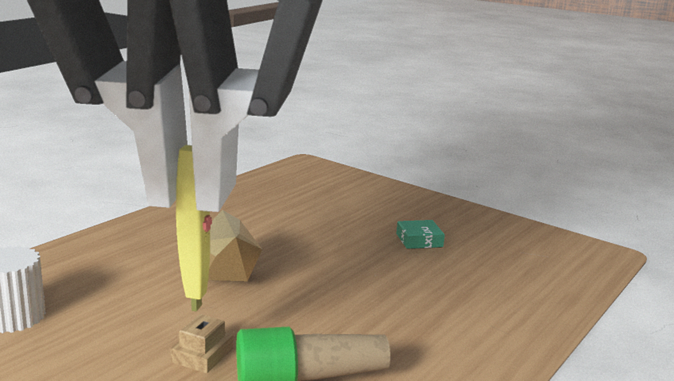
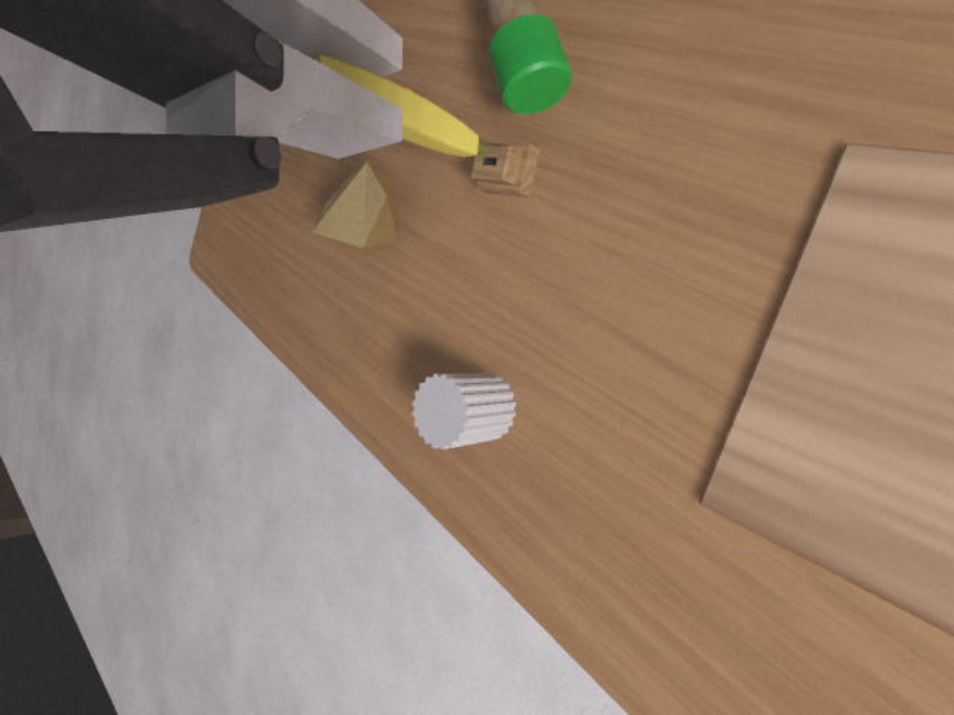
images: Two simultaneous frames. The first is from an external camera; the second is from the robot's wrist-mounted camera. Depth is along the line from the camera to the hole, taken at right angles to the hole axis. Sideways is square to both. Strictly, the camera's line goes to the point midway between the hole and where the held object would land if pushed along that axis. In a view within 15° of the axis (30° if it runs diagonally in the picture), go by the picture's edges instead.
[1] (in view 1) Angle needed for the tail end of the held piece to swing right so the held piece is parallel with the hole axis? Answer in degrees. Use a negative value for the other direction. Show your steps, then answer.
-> Tip at (196,308)
50 mm back along its center line: (190,158)
If it were straight, that would be at (195,158)
The difference has a component of 4.3 px left
At about 3.5 px/mm, that's 4.3 / 3.5 = 1.2 mm
Its tail end leans asin(1.2 / 50) = 1° that way, so its tip points right
Answer: 1
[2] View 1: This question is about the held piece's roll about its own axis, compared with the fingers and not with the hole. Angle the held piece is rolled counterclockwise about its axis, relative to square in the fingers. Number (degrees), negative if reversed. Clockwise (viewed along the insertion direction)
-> -6
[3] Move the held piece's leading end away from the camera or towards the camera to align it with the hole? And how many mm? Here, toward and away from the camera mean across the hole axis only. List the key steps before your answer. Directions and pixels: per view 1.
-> View 1: tip at (196,308), hole at (202,325)
View 2: tip at (481,151), hole at (489,161)
Let g be the gap along the axis, d the offset away from view 1's camera, and s the offset to the right in view 1
s ≈ -1.6 mm
In view 1 it looks 5.4 mm out along the axis: 0.85 g + 0.52 d = 5.4
In view 2 it looks -1.3 mm across the axis (down is positive): 0.76 d - 0.65 s = -1.3
Solving: g = 8.2 mm, d = -3.1 mm
Answer: 3.1 mm away
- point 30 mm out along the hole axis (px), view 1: (201,241)
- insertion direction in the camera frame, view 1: [-0.06, 0.93, 0.36]
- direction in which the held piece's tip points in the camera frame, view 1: [-0.03, 0.93, 0.37]
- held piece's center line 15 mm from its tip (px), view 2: (444,133)
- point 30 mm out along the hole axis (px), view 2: (414,124)
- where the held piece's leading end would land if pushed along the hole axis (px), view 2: (499,160)
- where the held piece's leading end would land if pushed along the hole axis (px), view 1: (197,330)
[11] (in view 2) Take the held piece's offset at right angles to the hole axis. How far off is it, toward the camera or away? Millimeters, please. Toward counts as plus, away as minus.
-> +3.2 mm
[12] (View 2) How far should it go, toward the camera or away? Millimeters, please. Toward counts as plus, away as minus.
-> -3.2 mm
